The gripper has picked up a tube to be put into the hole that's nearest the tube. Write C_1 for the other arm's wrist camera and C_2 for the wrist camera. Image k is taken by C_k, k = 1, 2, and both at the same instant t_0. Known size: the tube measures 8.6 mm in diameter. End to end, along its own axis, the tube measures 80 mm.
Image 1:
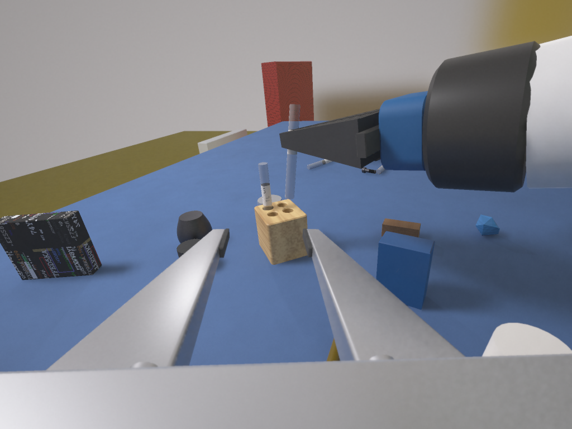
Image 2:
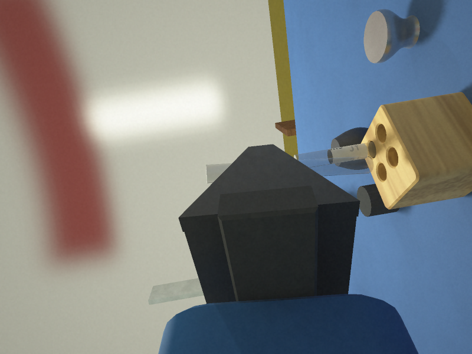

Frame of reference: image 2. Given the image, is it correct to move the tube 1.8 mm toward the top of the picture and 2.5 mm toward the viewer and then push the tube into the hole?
No. That move goes the wrong way. Swing the tube's rear end 6 degrees toward the bottom of the picture and 7 degrees away from the viewer, pivoting on its tip. Move the tube 1.8 mm toward the top of the picture and 2.5 mm away from the viewer. Then slide it straight in.
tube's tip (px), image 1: [289, 197]
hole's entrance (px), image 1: [288, 210]
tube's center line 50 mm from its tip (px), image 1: [292, 142]
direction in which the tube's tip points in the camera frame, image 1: [-0.05, 0.93, 0.35]
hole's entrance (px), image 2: [391, 157]
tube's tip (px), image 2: [369, 164]
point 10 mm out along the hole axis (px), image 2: [372, 160]
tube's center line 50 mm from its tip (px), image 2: [271, 170]
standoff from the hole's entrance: 13.2 mm
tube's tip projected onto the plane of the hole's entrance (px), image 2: [395, 160]
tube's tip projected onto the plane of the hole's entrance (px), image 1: [290, 210]

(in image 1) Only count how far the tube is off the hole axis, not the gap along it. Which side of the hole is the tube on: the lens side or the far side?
the lens side

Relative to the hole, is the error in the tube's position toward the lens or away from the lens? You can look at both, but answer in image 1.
Toward the lens

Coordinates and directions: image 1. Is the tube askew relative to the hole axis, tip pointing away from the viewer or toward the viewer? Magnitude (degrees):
toward, 5 degrees
